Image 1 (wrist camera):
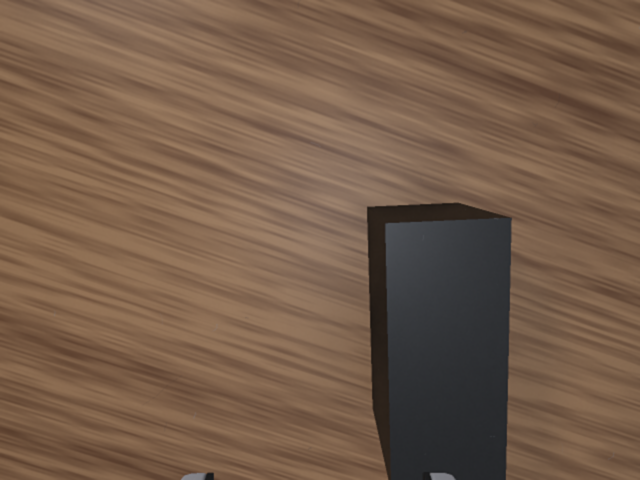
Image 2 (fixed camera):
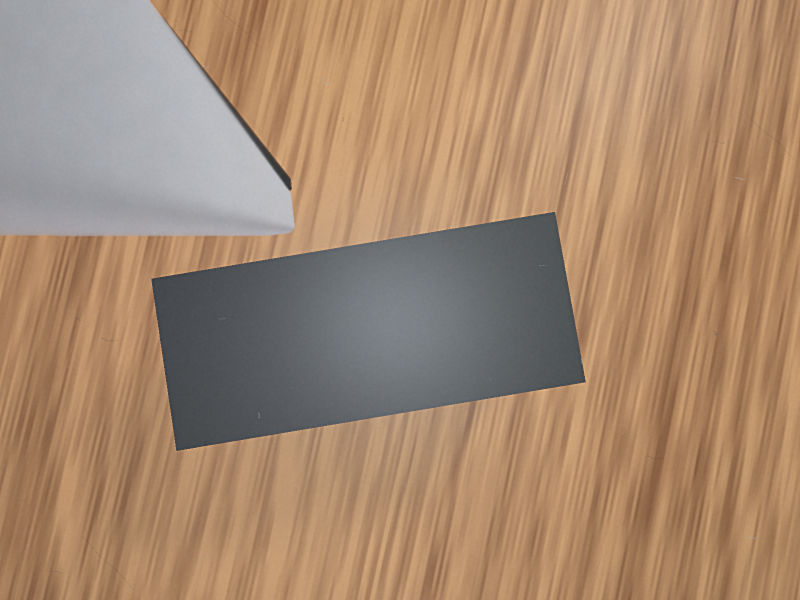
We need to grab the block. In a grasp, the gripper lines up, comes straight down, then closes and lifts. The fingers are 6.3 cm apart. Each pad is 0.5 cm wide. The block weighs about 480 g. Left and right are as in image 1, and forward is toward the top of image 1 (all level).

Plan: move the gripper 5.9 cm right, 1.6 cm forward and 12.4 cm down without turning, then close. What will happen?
It's held firmly, and lifts cleanly.

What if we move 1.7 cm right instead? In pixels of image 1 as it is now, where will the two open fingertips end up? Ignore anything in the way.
[269, 479] and [477, 479]
